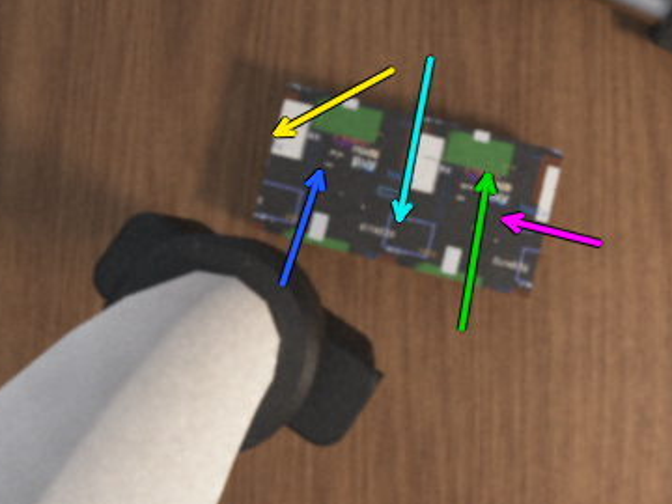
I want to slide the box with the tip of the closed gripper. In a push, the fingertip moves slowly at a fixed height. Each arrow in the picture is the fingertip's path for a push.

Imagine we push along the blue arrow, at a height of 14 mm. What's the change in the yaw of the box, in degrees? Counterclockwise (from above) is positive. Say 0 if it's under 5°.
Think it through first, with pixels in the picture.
The push goes from (282, 283) to (319, 172).
In the picture, it goes mostly up.
The center of mass is at (405, 192).
The push's line passes left of the center of mass.
Pushing up, left of the center of mass, turns it clockwise.
Answer: -25
